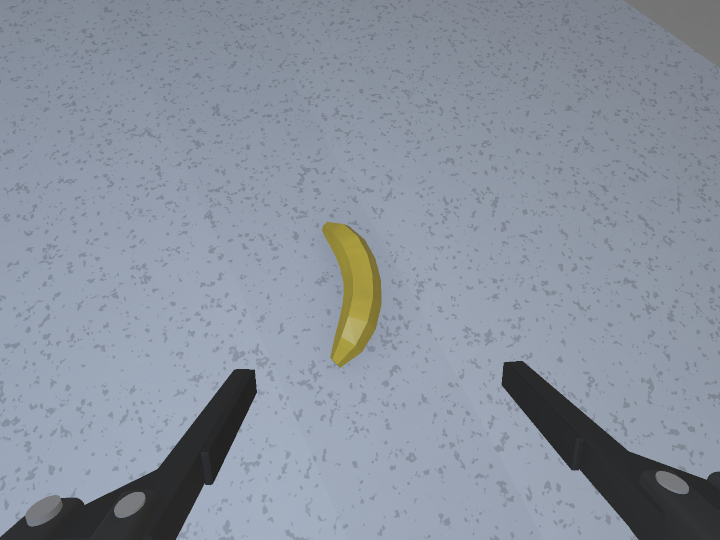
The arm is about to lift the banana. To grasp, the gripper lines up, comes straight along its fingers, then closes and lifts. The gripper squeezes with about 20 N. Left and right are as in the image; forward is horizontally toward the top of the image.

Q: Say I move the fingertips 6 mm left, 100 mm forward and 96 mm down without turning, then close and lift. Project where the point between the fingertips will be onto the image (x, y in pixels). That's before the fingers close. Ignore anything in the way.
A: [359, 245]

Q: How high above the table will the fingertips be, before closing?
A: 36 mm

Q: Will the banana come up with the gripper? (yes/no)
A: no

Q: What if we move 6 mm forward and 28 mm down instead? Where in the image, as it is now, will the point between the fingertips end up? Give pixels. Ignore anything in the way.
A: [375, 367]

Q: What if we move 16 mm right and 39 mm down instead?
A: [408, 382]

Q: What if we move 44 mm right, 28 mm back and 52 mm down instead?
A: [467, 447]

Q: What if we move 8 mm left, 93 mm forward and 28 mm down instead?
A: [357, 200]

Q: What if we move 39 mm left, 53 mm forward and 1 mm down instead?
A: [283, 243]

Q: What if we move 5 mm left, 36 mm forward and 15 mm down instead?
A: [364, 291]

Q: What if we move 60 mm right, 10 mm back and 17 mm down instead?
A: [532, 406]

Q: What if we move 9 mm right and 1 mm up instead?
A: [407, 376]
